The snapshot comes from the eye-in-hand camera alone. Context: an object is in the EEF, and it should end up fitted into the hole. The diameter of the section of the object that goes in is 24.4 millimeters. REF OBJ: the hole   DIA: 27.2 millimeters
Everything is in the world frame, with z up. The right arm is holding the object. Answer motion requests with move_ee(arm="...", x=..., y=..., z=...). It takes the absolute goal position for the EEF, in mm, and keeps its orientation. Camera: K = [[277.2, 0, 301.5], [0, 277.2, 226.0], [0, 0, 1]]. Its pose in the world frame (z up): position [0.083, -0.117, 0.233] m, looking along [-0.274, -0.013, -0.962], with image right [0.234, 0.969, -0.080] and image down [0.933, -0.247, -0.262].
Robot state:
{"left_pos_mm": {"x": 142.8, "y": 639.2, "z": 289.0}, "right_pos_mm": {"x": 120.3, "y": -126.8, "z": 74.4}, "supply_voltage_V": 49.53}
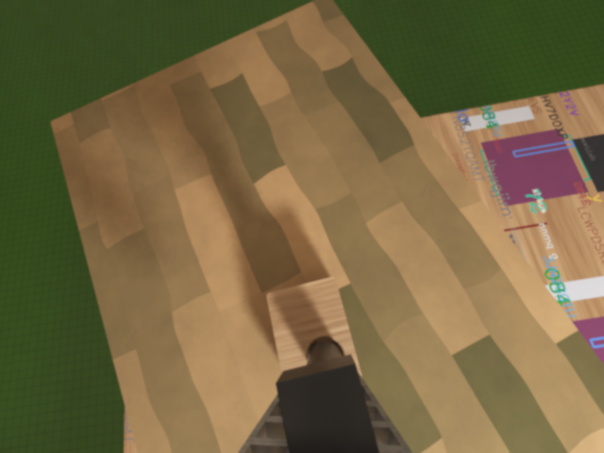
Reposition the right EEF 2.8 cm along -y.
move_ee(arm="right", x=120.3, y=-154.8, z=74.4)

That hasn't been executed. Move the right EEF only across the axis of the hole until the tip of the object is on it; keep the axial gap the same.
move_ee(arm="right", x=119.2, y=-126.5, z=74.4)
